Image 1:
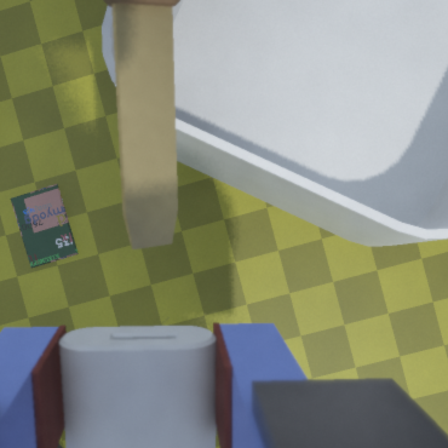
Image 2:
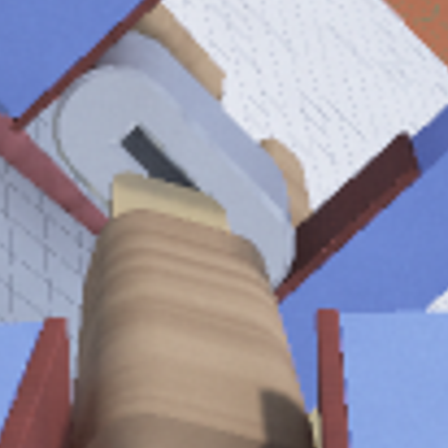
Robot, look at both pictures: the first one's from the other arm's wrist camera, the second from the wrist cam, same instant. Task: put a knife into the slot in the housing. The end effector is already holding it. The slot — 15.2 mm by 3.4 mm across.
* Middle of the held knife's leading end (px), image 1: [152, 246]
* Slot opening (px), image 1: [144, 335]
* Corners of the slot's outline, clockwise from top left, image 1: [113, 334], [175, 333], [176, 337], [112, 338]
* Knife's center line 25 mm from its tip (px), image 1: [147, 134]
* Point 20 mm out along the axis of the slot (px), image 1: [142, 254]
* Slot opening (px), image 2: [168, 177]
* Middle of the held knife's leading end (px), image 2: [166, 184]
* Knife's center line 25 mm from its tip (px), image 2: [170, 226]
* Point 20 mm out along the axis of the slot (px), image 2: [163, 210]
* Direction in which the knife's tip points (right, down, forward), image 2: [-0.10, -0.18, 0.98]
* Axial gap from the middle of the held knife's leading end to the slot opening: 23 mm
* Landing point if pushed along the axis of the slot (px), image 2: [171, 149]
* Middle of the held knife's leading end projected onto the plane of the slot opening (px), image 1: [154, 339]
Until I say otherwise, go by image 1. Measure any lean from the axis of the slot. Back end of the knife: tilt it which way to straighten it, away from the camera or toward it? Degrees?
Away from the camera, 3°
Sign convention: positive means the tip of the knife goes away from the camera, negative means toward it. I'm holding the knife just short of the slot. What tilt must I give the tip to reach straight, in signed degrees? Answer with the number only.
-3
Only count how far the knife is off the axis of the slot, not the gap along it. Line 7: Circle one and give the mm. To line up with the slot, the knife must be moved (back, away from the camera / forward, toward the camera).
Back, away from the camera, 3 mm
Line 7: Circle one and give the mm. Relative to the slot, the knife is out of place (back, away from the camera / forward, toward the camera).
Forward, toward the camera, 3 mm
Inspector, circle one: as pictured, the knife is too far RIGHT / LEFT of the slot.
Right
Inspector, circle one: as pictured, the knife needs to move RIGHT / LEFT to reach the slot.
Left
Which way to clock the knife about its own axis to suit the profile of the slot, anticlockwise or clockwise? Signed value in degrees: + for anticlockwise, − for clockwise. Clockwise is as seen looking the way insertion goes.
-30
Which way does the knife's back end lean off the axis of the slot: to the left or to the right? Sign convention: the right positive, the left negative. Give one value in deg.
-1
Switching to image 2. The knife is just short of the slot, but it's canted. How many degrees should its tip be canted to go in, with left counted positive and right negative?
-3°
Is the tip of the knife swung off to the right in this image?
No.
